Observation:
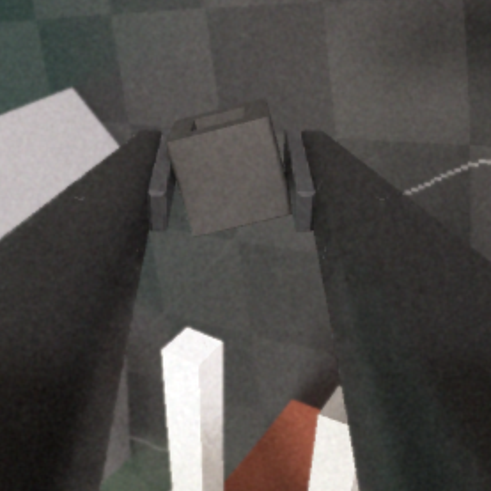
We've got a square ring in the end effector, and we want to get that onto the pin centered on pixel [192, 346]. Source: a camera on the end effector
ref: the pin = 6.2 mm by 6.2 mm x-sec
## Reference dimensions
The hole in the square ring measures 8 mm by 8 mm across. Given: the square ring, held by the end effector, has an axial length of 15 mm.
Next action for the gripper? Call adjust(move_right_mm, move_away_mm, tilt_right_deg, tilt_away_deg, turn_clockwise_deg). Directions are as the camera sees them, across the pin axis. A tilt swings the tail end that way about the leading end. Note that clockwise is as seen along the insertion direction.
adjust(-7.6, -15.0, 15, -10, 32)

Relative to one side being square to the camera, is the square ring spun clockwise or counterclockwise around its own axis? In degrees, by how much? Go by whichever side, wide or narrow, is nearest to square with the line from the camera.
clockwise, 5°

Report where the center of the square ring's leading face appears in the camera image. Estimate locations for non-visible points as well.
[243, 209]

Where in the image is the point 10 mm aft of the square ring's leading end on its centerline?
[226, 148]

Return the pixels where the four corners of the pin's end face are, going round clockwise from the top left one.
[162, 349], [187, 327], [222, 342], [198, 365]

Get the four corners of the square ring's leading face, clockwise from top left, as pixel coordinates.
[199, 204], [288, 182], [294, 214], [192, 238]

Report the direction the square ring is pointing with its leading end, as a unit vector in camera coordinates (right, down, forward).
[0.26, 0.96, 0.14]

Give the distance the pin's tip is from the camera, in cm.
9.8 cm

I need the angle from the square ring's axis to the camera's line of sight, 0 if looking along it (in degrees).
71°

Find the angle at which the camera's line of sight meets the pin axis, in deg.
49°

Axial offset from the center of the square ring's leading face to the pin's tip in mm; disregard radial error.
14.4 mm

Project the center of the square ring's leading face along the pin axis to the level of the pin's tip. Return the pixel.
[242, 286]
